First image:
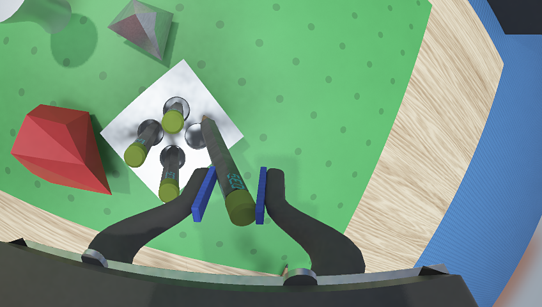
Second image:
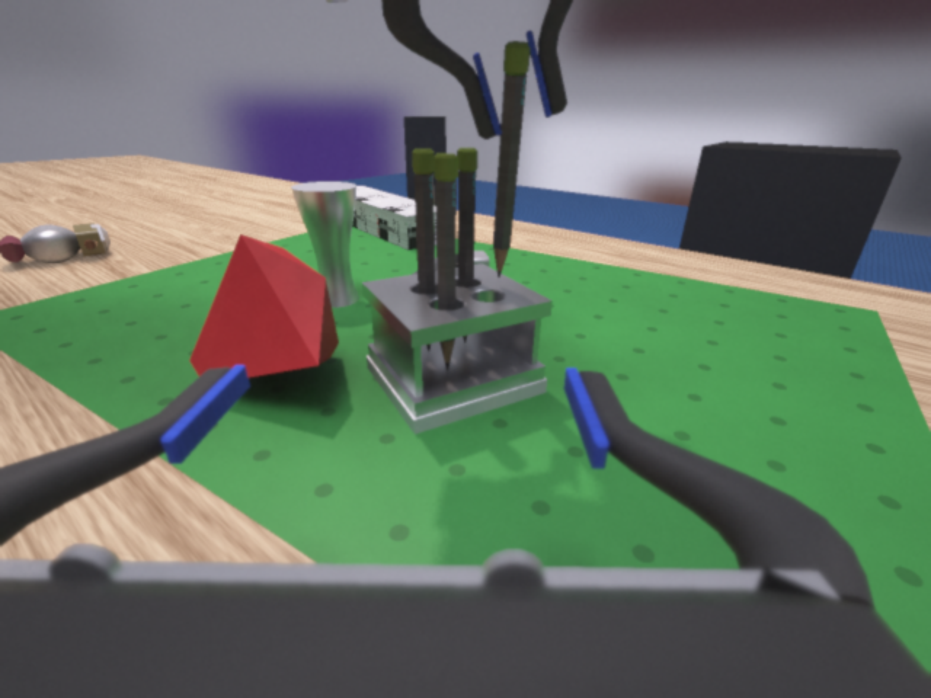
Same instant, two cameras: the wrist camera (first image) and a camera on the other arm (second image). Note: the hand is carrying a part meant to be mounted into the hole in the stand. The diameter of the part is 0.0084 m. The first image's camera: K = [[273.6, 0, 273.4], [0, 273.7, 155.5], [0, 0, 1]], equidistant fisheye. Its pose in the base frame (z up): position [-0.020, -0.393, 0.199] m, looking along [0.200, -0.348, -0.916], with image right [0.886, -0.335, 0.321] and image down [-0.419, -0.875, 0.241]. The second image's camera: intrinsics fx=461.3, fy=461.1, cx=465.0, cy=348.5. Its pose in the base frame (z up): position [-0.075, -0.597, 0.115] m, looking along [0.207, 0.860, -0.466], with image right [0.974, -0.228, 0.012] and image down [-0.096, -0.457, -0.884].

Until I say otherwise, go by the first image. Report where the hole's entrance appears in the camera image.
(197, 136)

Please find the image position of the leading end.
(203, 115)

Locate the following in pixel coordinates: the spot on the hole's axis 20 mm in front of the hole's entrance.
(200, 143)

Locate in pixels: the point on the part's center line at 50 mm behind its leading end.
(220, 156)

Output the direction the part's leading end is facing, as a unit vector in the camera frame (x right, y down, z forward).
[-0.35, -0.45, 0.82]

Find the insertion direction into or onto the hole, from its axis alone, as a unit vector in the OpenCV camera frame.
[-0.32, -0.24, 0.92]

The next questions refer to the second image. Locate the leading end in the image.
(498, 277)

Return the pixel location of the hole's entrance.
(487, 295)

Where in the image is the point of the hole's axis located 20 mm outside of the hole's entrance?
(489, 248)

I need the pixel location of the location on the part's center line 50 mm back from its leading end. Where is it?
(508, 161)

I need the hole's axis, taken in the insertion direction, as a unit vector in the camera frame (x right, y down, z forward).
[-0.01, 0.88, 0.47]

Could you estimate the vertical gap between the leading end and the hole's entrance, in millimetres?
4.1 mm

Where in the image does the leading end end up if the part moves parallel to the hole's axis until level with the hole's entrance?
(498, 286)

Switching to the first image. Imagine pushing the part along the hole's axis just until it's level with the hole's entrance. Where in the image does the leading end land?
(203, 114)

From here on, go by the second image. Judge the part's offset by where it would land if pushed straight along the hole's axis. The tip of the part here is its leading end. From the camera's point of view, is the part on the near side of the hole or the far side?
The far side.

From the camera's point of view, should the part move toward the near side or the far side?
Toward the near side.

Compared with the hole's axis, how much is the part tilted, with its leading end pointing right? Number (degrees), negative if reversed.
-1

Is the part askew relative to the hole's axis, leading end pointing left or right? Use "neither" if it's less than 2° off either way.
neither

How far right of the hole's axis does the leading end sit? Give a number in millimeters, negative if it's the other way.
4.4

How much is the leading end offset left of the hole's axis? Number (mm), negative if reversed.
-4.4

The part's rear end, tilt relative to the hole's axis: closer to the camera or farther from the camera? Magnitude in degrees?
closer, 13°

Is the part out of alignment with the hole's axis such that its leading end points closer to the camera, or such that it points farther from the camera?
farther
